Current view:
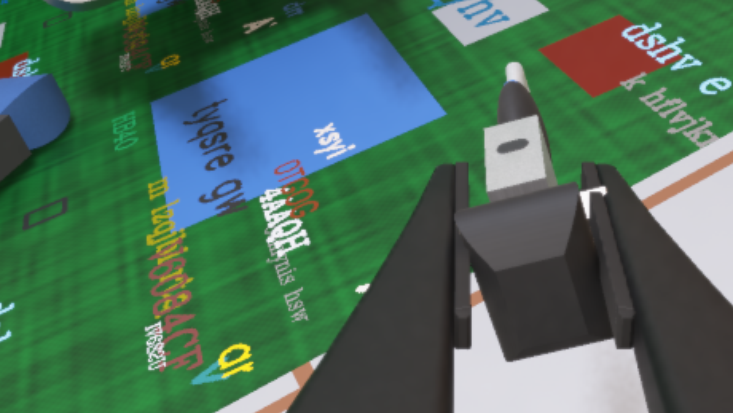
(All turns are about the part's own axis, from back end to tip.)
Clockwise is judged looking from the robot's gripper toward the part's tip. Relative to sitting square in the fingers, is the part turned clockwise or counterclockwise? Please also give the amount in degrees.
counterclockwise, 17 degrees

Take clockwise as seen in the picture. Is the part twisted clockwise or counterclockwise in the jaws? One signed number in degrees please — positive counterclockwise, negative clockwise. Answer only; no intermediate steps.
17

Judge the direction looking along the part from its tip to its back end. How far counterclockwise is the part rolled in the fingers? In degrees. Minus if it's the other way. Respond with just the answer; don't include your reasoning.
-17
